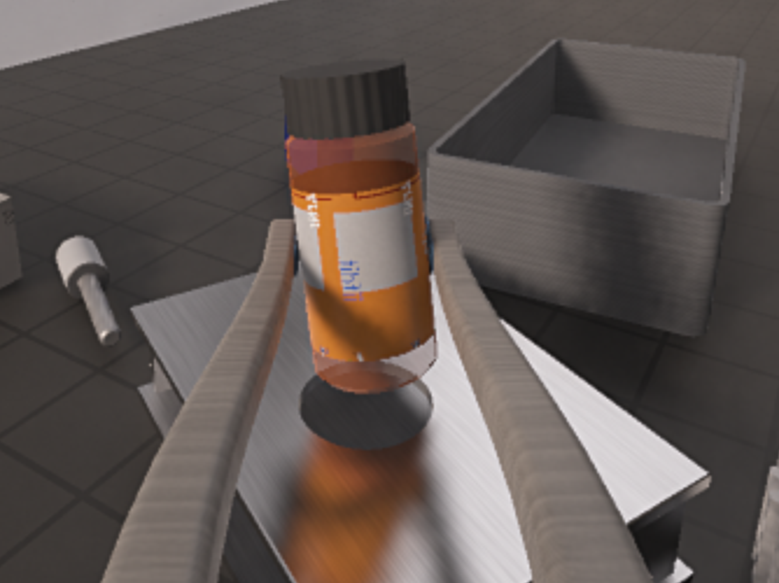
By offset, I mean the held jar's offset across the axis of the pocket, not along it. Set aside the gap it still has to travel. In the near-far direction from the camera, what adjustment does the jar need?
Move it nearer the camera.
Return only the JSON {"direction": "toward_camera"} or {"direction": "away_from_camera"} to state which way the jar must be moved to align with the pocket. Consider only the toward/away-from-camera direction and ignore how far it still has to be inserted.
{"direction": "toward_camera"}
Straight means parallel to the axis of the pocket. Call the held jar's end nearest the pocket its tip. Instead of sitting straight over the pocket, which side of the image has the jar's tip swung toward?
Right
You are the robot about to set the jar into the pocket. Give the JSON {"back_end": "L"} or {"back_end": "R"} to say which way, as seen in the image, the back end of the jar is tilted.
{"back_end": "L"}
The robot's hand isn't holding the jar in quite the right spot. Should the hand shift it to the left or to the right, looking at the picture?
It should shift it to the left.
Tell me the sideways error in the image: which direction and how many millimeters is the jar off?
Right, 2.3 mm
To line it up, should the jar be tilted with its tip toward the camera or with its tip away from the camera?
Tilt it 9° with its tip away from the camera.
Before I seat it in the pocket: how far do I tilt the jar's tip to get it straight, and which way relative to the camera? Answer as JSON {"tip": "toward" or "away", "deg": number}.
{"tip": "away", "deg": 9}
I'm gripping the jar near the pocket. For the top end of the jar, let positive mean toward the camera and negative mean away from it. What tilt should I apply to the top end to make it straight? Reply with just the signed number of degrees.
9
